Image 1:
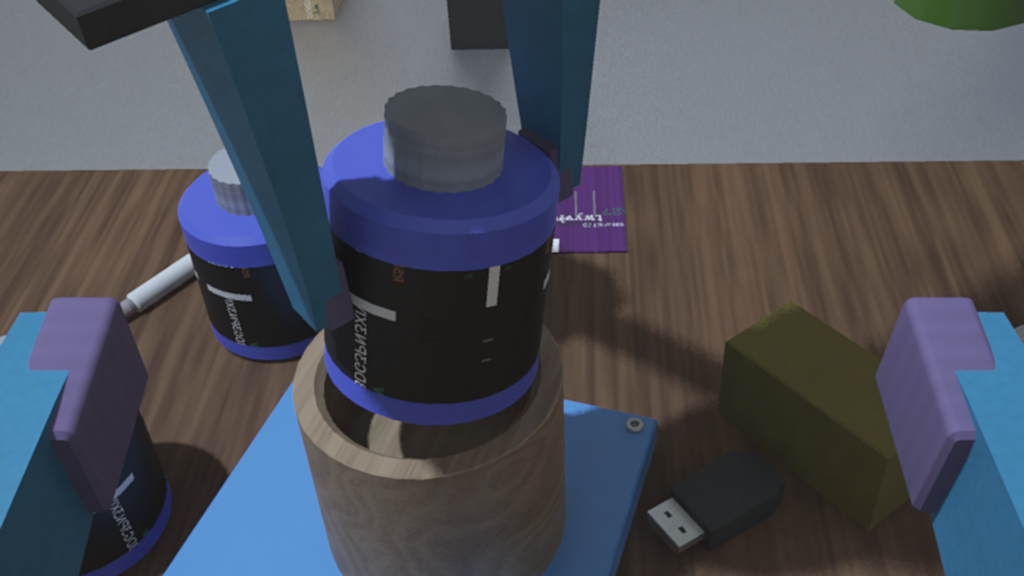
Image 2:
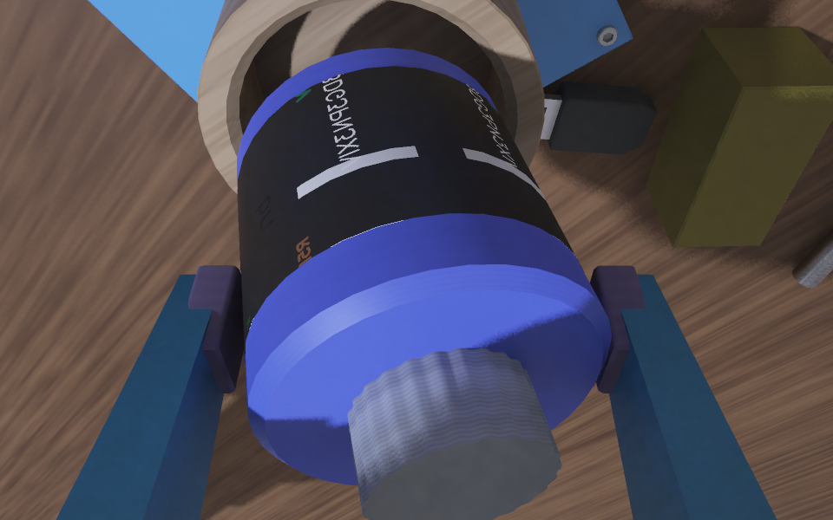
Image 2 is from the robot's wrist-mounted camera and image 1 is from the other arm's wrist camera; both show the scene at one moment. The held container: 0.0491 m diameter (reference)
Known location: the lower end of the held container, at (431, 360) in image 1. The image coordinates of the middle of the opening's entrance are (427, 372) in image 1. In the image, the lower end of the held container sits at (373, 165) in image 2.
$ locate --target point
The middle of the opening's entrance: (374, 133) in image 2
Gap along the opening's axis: 0.006 m
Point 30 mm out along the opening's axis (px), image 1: (414, 275)
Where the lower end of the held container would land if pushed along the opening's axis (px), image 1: (434, 379)
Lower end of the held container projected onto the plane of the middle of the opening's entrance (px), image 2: (373, 145)
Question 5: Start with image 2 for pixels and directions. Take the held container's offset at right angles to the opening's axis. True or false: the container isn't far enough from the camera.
False
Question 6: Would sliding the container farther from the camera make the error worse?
Yes
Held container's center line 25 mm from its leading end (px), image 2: (400, 261)
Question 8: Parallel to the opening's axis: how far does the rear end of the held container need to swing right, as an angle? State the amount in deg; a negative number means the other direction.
-10
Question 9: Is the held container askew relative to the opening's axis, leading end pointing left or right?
Left
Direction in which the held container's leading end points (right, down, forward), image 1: [-0.09, 0.82, 0.56]
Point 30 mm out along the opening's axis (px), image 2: (373, 247)
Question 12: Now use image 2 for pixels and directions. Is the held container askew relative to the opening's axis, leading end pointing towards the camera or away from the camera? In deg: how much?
1° away
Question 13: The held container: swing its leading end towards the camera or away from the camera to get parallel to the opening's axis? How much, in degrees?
1° towards
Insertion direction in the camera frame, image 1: [0.05, 0.76, 0.65]
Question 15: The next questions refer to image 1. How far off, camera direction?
3 mm too close to the camera.
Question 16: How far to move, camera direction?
3 mm away from the camera.
